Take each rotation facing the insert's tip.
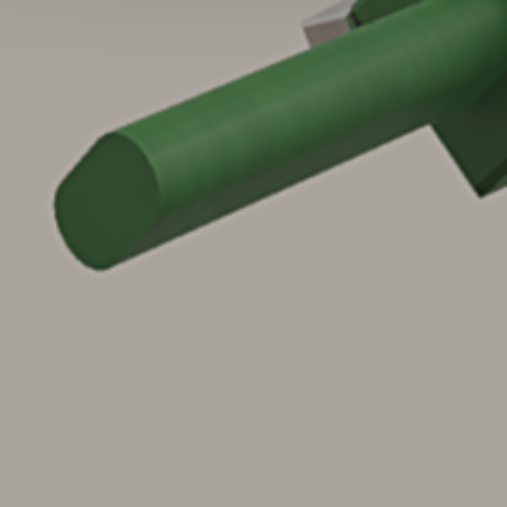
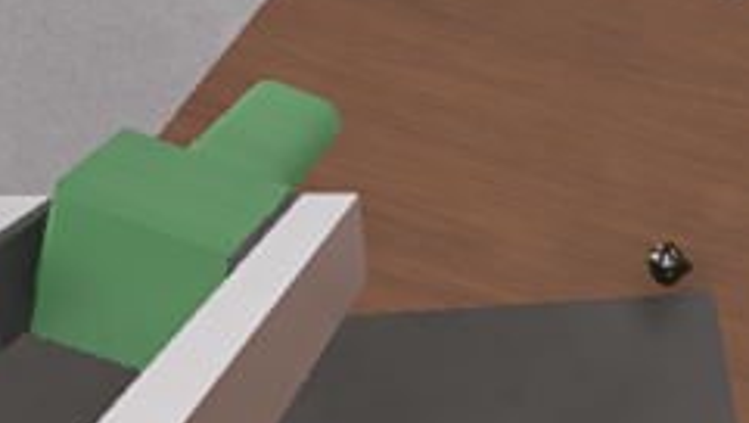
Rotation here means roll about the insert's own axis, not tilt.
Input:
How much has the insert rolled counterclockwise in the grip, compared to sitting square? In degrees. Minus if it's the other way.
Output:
23.0
